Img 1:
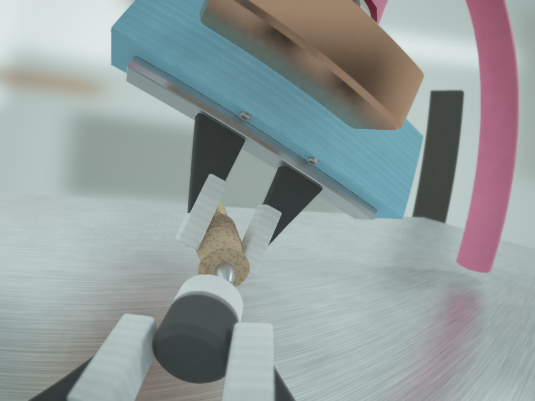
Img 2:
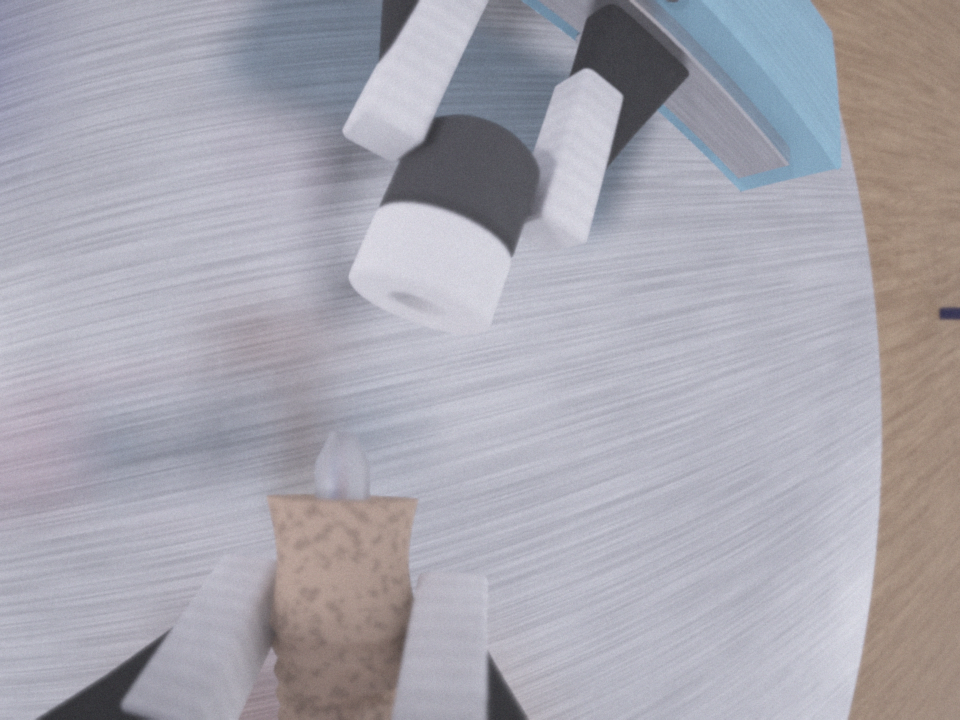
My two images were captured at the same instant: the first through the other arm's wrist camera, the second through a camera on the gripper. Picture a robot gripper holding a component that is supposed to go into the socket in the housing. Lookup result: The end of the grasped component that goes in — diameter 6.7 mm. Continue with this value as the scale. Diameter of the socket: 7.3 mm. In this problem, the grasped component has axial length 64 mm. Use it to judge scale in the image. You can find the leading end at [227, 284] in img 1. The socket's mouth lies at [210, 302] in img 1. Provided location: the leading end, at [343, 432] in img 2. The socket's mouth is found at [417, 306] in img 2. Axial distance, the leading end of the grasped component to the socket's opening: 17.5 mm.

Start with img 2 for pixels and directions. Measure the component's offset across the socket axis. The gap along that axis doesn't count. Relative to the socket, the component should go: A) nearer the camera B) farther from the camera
A

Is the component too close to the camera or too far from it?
Too far

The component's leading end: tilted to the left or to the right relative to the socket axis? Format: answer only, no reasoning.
Left

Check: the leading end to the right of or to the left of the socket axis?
Left

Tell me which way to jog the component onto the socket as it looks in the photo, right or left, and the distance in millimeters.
Right, 3.2 millimeters
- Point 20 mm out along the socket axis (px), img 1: [222, 270]
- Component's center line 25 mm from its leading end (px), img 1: [218, 245]
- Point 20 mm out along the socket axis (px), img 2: [360, 461]
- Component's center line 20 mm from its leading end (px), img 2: [343, 594]
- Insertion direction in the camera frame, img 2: [0.31, -0.93, 0.21]
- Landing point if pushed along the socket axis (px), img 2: [391, 302]
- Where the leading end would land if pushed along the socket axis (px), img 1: [218, 313]

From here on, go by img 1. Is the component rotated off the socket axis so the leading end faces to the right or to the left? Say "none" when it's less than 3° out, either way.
Right

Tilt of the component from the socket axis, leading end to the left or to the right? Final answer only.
Right
